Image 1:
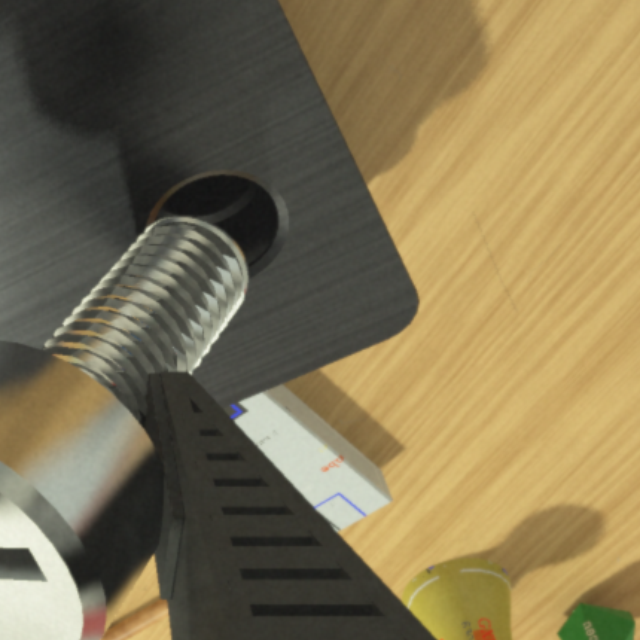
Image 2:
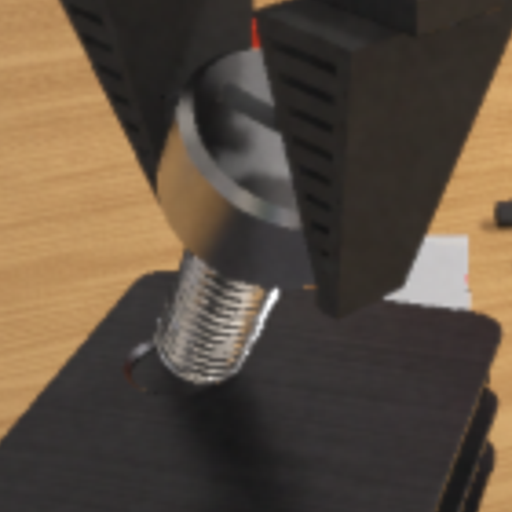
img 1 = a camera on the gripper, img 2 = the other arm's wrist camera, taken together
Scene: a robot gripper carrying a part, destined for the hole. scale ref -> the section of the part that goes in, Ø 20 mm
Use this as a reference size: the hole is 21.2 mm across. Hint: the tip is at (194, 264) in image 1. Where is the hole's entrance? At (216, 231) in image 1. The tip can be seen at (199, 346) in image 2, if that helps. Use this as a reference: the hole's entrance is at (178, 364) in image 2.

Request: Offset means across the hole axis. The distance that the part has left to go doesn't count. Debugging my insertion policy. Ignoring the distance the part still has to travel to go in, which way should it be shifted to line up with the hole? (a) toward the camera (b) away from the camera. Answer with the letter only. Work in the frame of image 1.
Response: a
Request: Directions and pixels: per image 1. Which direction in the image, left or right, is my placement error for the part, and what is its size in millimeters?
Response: Left, 4.9 mm
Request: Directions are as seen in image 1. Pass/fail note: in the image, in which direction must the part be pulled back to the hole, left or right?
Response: Right
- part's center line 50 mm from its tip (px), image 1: (45, 452)
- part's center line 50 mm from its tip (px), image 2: (259, 206)
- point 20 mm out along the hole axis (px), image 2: (166, 284)
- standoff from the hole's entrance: 0.0049 m
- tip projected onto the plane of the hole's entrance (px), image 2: (201, 365)
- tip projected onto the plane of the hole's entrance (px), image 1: (190, 248)
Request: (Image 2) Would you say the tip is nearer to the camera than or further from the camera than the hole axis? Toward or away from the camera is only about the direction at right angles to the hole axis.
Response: nearer
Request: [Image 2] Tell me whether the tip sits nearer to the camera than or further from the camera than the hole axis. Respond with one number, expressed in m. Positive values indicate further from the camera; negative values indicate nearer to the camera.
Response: -0.0017
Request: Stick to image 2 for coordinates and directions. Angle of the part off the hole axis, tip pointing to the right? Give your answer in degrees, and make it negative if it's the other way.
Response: -16.3
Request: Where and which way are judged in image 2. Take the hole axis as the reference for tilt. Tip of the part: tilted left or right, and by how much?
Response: Left by 16.3°
